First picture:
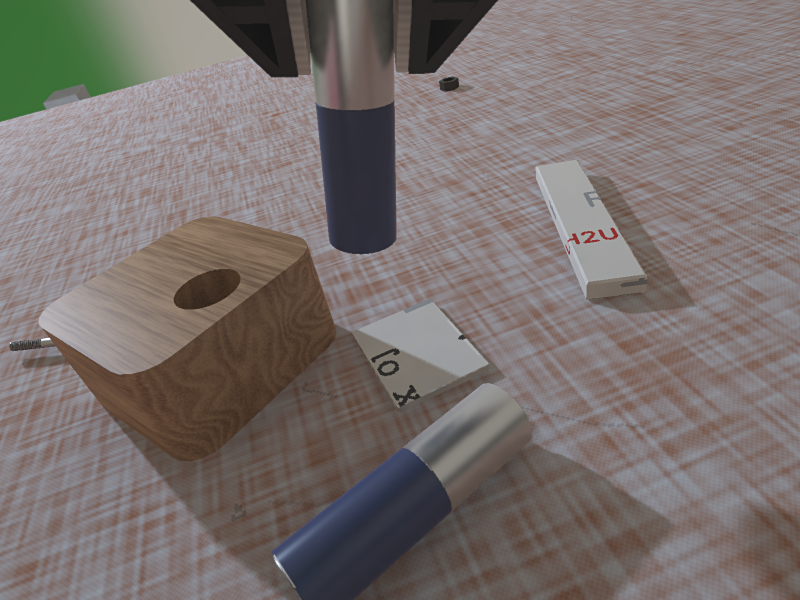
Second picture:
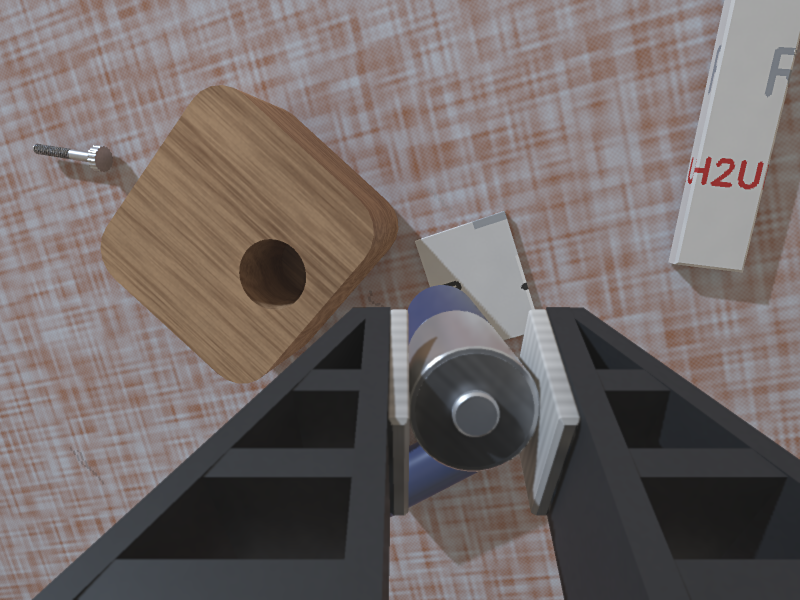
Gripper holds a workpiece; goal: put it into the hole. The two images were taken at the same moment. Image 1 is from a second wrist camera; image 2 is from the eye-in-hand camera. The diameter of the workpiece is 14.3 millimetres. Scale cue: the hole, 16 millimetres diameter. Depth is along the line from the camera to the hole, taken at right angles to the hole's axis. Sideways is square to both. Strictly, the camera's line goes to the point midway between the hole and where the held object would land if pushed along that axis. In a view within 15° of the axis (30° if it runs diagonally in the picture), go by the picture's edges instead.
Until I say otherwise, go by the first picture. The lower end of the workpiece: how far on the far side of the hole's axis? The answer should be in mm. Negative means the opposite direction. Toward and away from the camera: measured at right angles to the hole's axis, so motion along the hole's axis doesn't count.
-17.6
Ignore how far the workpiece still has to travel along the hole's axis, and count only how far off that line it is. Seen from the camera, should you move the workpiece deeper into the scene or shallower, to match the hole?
Deeper
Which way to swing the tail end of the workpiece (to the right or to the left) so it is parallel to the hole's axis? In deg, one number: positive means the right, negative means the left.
-10
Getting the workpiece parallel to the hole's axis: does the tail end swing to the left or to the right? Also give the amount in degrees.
Left, 10°
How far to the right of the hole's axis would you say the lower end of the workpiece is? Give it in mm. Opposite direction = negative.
35.7
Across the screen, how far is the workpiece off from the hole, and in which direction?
35.7 mm to the right
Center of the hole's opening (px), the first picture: [207, 288]
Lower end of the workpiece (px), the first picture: [363, 238]
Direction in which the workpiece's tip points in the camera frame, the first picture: [0.01, 0.81, 0.58]
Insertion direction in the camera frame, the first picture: [0.18, 0.78, 0.60]
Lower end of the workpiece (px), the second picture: [441, 320]
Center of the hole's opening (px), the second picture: [272, 274]
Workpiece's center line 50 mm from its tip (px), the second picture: [474, 411]
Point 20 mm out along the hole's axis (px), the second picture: [228, 288]
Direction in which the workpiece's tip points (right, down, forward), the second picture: [0.00, -0.17, 0.99]
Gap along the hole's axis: 8.3 mm
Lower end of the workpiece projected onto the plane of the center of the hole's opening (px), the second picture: [445, 312]
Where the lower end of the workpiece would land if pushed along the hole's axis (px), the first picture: [371, 270]
